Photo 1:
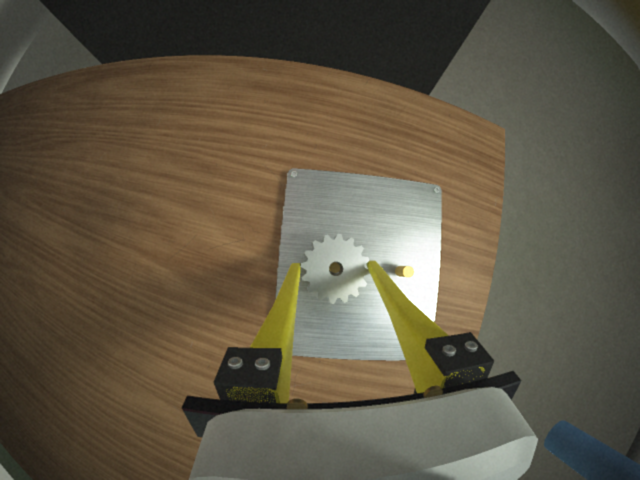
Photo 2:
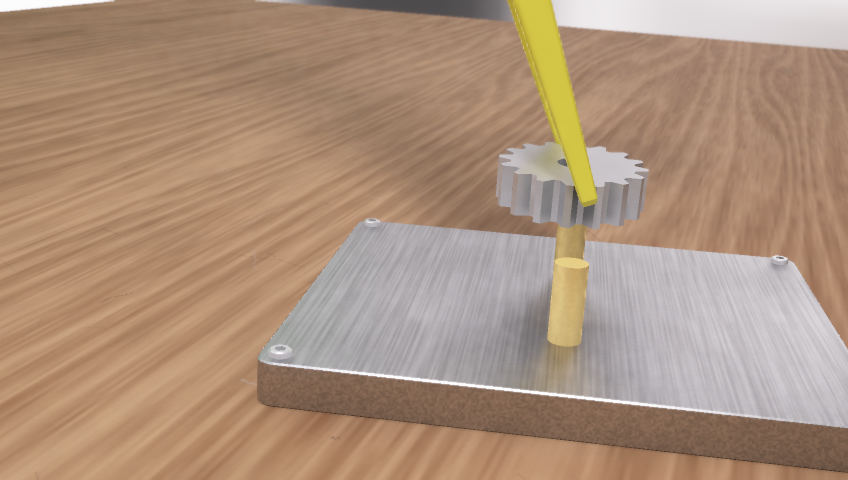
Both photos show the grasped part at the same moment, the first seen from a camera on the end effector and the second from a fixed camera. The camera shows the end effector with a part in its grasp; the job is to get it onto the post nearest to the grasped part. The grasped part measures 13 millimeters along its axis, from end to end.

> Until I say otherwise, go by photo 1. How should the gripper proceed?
Swing the part's tail end 4.6 deg to the left, pivoting on its leading end. Move the part 1.7 mm to the right and 1.5 mm toward the top of the picture. Then push it straight on.
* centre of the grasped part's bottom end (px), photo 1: [333, 268]
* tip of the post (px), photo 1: [335, 266]
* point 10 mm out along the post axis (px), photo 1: [336, 266]
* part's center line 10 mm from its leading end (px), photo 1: [335, 268]
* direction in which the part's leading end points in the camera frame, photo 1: [-0.11, 0.06, 0.99]
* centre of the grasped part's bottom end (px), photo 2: [568, 202]
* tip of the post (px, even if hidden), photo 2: [573, 210]
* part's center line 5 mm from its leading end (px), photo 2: [570, 187]
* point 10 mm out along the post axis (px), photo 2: [576, 179]
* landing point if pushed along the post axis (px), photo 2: [568, 208]
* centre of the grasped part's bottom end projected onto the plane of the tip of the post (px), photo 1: [333, 268]
